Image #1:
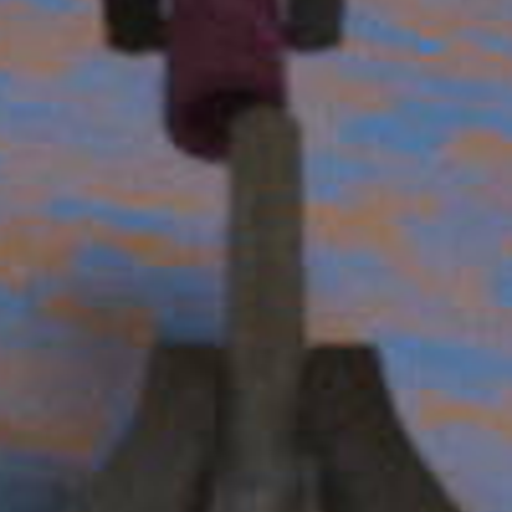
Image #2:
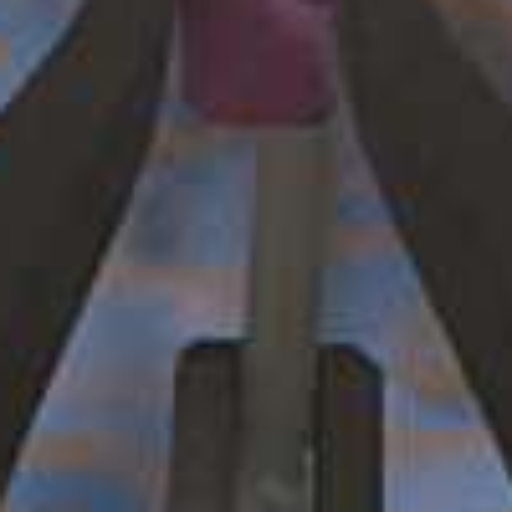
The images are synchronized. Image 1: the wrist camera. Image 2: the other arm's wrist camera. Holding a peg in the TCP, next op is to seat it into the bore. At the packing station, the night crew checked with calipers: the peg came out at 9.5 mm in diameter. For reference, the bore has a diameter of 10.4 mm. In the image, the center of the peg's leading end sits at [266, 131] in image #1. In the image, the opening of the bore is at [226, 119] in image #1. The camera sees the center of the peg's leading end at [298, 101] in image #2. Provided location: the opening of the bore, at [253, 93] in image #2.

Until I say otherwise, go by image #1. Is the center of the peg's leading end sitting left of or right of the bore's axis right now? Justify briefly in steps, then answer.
Leading end at [266, 131], bore at [226, 119]
Gap along the axis ≈ 1.4 mm
Pushed straight in, it lands at [265, 124]
Its miss has a component of 39.5 px right
Scale that way ≈ 7.64 px/mm
Offset = 39.5 / 7.64 = 5.2 mm
Final answer: Right

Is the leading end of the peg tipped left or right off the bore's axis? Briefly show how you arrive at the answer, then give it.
Leading end at [266, 131]
30 mm back along its center line: [265, 326]
If it were straight, that would be at [277, 310]
The difference has a component of 12.7 px left
At about 8.95 px/mm, that's 12.7 / 8.95 = 1.4 mm
Its tail end leans asin(1.4 / 30) = 3° that way, so its leading end points right
Final answer: Right

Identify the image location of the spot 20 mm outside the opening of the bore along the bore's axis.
[228, 230]

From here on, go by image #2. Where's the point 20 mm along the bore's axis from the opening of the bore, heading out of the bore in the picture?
[250, 257]

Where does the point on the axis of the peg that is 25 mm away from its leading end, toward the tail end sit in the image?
[284, 289]

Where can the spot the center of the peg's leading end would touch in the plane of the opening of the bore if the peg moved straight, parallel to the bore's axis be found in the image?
[298, 90]
